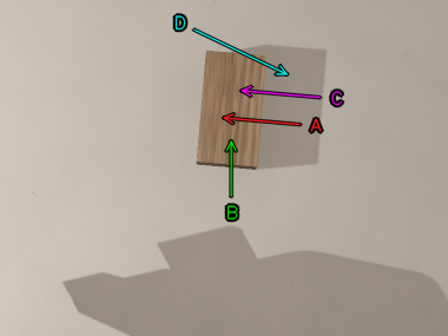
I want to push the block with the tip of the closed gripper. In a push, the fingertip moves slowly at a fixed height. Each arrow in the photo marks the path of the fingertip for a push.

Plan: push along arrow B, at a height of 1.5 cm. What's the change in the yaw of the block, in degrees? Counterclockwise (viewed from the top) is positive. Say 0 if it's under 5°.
0

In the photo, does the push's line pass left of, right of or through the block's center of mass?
Through it

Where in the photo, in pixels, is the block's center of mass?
(231, 110)

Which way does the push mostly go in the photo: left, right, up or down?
up
